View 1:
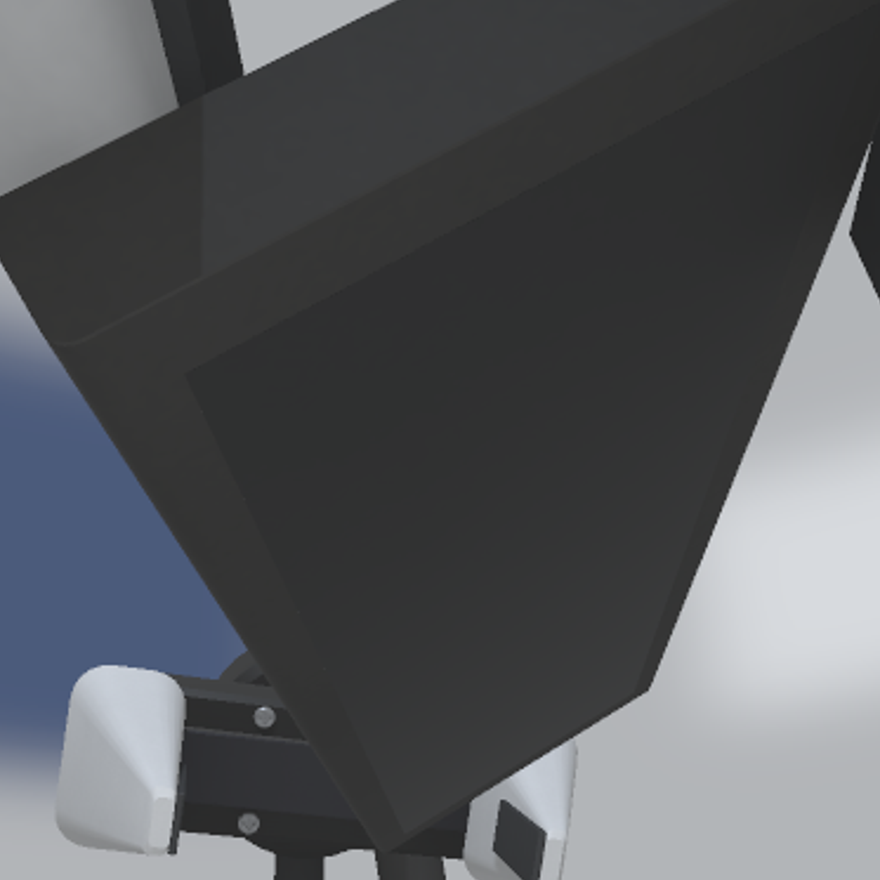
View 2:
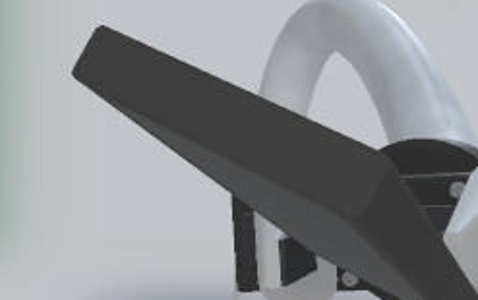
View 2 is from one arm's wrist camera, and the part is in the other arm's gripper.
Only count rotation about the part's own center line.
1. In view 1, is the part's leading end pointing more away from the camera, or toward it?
away
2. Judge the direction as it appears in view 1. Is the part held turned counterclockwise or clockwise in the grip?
counterclockwise
